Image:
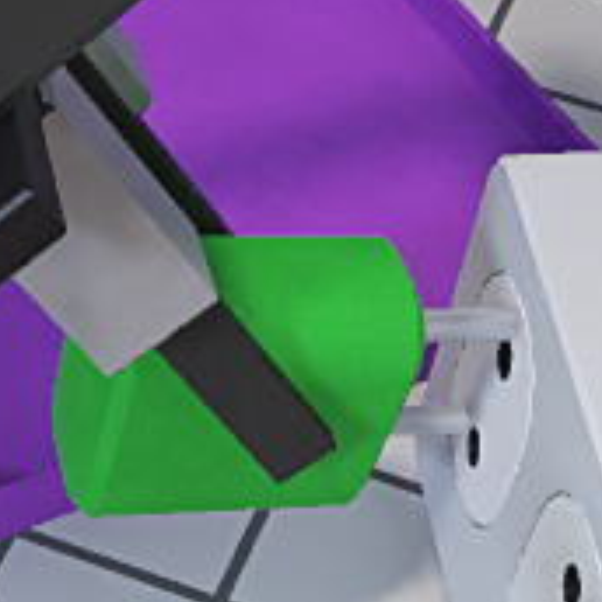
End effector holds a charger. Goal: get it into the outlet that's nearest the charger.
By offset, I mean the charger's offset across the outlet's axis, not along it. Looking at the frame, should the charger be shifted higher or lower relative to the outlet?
Lower

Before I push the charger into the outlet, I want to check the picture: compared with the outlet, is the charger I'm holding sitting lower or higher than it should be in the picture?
higher

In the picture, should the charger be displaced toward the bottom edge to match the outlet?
Yes

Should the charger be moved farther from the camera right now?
Yes

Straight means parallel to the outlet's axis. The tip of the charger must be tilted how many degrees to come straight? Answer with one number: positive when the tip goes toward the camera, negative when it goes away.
+11°

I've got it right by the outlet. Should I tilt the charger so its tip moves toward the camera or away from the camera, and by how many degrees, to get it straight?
Tip toward the camera, 11°

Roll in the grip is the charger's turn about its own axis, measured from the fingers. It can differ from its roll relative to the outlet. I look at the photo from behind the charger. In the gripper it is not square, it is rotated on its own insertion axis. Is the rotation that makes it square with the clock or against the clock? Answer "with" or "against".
against

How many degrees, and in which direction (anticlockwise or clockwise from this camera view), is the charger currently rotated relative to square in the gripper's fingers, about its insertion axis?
9°, clockwise
